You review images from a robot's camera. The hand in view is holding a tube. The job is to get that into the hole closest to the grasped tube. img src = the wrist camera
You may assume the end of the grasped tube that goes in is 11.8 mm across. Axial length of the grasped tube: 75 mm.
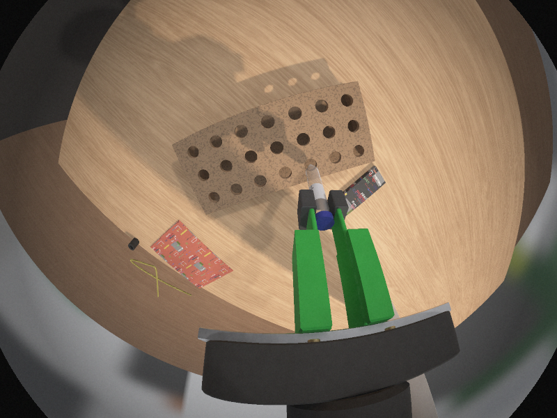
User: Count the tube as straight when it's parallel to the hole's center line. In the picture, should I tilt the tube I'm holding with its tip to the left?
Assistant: Yes
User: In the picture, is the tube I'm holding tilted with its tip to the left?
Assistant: No
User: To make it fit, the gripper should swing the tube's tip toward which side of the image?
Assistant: Left
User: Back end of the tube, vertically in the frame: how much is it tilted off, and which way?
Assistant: 17°, down
